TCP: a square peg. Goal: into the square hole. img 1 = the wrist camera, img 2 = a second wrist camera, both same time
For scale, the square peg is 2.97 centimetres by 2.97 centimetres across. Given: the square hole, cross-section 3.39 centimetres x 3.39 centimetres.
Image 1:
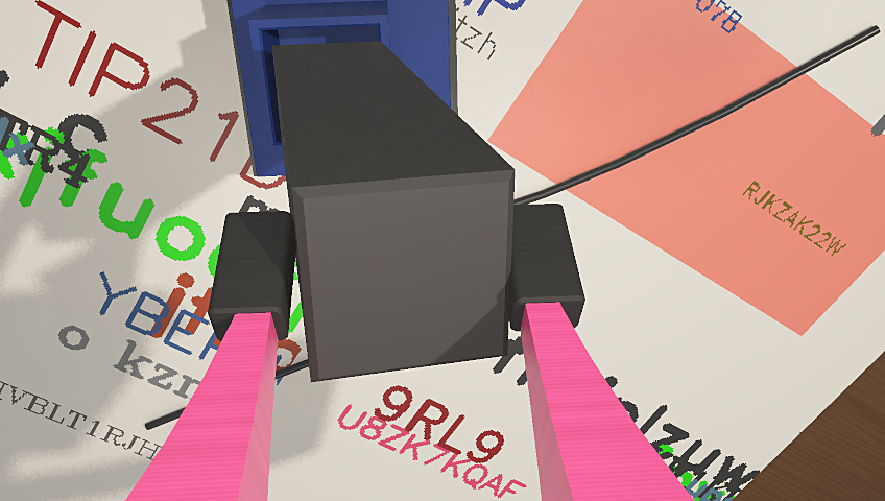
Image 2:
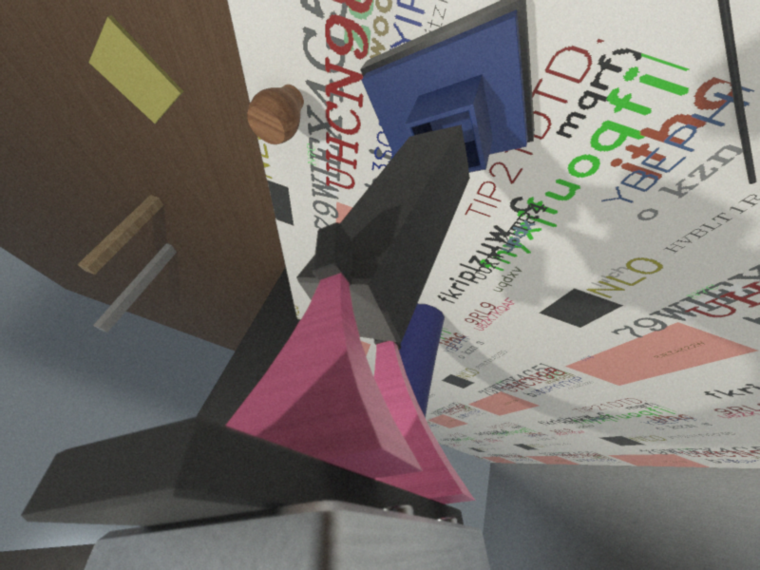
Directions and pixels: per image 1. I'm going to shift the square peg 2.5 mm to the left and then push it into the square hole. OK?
No. Tilt the square peg's rear end 9 degrees to the left, pivoting on its tip. Then make that move, and slide it straight in.
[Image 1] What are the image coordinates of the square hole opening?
[325, 86]
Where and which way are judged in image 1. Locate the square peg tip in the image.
[330, 96]
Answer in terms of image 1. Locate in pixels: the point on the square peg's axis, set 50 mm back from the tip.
[351, 144]
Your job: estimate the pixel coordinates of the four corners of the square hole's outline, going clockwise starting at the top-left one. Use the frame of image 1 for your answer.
[260, 30], [377, 25], [385, 137], [275, 143]
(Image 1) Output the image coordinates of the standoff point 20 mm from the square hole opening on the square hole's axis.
[319, 102]
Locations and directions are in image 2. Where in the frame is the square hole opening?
[446, 147]
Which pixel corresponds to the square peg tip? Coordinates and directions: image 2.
[440, 156]
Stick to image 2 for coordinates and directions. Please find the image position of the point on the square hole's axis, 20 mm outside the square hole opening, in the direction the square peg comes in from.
[439, 167]
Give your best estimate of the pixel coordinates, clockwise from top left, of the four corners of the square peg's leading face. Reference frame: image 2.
[412, 137], [460, 126], [468, 175], [424, 181]
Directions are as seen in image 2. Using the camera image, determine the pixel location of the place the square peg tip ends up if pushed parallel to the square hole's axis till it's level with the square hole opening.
[445, 143]
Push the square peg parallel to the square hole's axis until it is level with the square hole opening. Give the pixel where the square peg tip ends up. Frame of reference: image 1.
[333, 85]
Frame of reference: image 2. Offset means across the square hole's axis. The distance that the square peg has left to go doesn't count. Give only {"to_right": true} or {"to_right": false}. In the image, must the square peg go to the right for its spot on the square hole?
{"to_right": true}
